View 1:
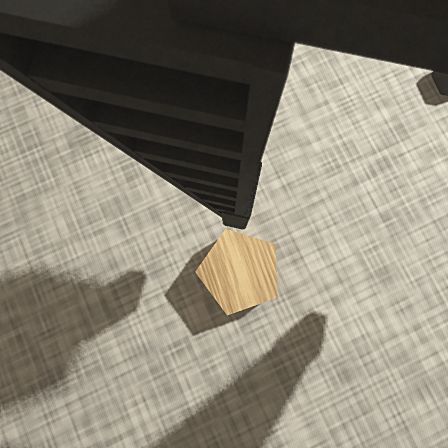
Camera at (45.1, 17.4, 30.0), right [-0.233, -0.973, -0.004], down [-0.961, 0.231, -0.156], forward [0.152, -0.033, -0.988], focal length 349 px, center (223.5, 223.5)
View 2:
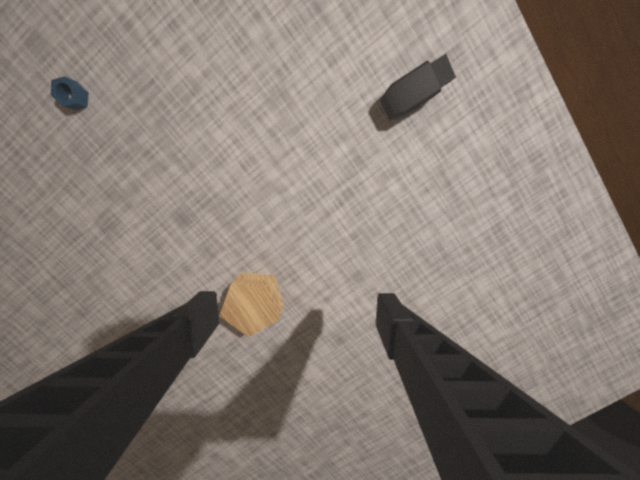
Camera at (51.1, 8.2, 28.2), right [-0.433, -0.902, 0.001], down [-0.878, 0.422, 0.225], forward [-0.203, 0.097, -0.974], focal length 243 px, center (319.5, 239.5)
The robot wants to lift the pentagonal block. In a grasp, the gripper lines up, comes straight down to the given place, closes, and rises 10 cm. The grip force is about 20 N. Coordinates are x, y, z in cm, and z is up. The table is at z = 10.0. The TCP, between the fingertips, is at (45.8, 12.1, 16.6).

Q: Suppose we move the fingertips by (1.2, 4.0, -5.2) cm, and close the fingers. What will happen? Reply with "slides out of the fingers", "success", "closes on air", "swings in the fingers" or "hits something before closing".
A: success

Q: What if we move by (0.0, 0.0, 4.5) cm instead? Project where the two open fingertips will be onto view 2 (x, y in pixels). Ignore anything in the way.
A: (165, 372) and (405, 375)

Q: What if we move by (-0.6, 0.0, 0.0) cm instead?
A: (224, 317) and (380, 319)

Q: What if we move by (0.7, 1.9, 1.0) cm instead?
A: (169, 320) and (339, 322)

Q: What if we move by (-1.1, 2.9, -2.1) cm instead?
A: (201, 323) and (333, 325)

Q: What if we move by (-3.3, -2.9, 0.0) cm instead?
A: (296, 336) and (449, 338)

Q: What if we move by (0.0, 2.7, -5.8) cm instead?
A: (218, 284) and (326, 285)

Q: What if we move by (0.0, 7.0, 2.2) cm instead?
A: (69, 391) and (247, 392)
